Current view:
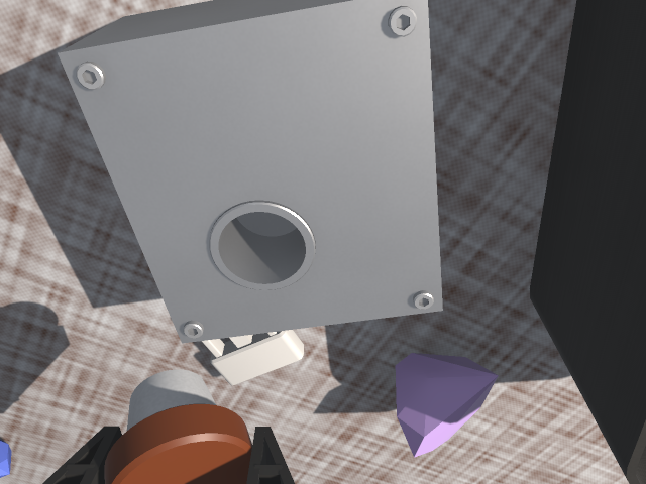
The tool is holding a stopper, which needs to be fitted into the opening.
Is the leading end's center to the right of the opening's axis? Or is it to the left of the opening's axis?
left

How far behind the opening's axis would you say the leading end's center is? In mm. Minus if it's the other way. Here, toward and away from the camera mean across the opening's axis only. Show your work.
Leading end at (168, 396), opening at (262, 249)
Gap along the axis ≈ 26.6 mm
Pushed straight in, it lands at (191, 324)
Its miss has a component of 88.1 px away from the viewer
Scale that way ≈ 2.82 px/mm
Offset = 88.1 / 2.82 = 31.2 mm
So: +31.2

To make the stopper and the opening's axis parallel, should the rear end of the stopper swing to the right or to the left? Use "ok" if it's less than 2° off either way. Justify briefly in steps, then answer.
Leading end at (168, 396)
20 mm back along its center line: (182, 465)
If it were straight, that would be at (145, 470)
The difference has a component of 34.1 px to the right
At about 4.72 px/mm, that's 34.1 / 4.72 = 7.2 mm
Its rear end leans asin(7.2 / 20) = 21° that way, so its leading end points to the left
So: left
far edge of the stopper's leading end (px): (164, 422)
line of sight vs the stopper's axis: 48°
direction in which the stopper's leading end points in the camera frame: [-0.37, -0.52, 0.77]
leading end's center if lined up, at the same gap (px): (250, 316)
